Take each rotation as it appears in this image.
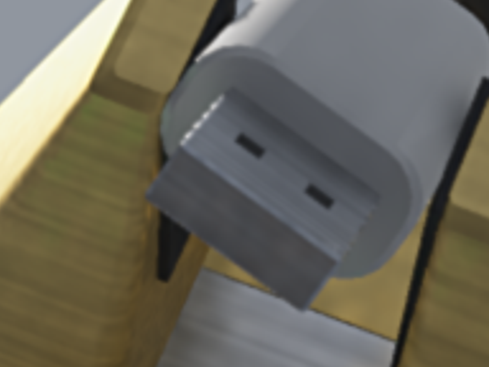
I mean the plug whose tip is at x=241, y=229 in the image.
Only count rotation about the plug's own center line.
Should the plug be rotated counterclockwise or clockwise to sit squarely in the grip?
counterclockwise
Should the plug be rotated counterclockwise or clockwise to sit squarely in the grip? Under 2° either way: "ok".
counterclockwise
